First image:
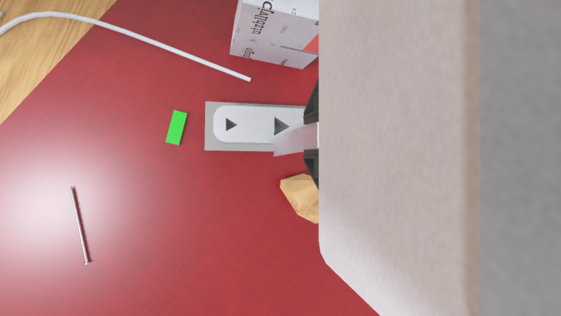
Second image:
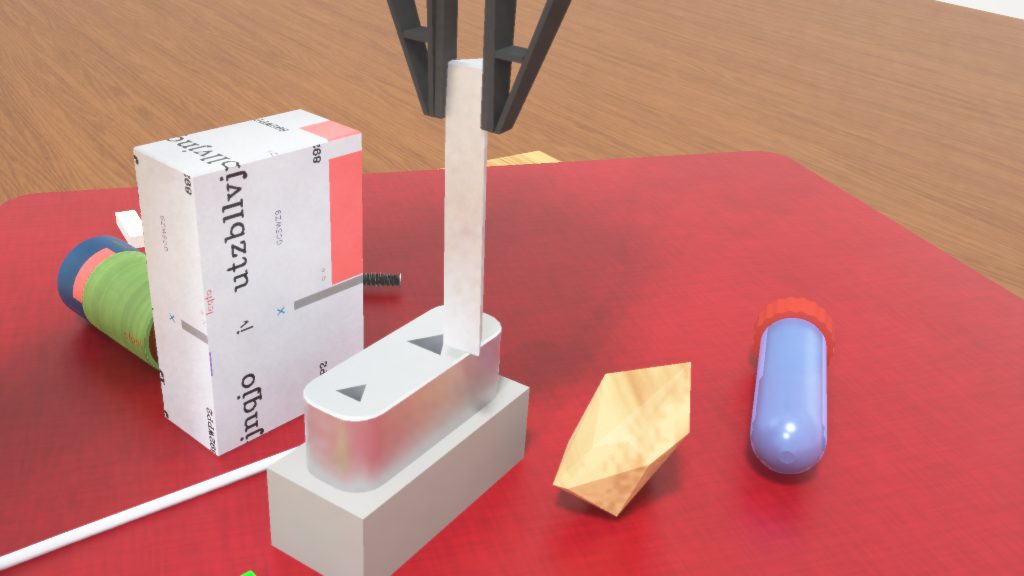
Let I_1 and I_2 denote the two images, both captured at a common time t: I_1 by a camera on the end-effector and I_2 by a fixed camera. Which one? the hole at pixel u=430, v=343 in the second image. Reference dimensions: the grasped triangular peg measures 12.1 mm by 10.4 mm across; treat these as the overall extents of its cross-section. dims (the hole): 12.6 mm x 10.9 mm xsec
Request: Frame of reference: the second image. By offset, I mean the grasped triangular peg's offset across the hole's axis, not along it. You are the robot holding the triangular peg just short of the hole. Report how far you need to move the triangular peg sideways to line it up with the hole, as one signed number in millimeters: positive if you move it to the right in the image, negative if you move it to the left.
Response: -11 mm
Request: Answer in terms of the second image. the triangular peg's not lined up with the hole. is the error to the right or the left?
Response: to the right
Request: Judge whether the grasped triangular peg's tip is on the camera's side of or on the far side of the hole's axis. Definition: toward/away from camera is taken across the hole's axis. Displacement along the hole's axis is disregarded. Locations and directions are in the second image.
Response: camera's side
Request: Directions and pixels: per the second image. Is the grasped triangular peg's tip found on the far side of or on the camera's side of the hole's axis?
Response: camera's side
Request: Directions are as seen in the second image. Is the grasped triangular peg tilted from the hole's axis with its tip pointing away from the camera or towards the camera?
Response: towards
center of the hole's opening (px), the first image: (279, 126)
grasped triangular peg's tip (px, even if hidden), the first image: (278, 147)
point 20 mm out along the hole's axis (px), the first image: (286, 123)
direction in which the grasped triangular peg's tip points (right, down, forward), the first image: [-0.26, 0.05, 0.96]
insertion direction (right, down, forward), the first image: [-0.22, 0.00, 0.98]
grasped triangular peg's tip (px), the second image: (468, 347)
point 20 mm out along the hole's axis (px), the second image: (432, 281)
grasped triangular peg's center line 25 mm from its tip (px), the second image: (469, 265)
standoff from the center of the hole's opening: 5 mm
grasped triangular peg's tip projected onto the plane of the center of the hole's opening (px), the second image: (467, 361)
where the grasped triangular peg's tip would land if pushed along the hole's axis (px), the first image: (277, 147)
